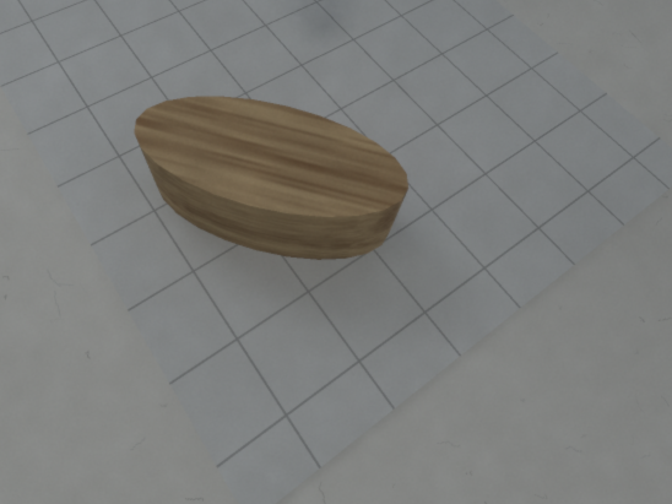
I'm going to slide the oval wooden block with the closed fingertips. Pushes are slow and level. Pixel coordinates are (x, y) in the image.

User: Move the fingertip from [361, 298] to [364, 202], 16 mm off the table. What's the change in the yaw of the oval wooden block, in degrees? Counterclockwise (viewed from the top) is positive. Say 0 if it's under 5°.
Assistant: 36
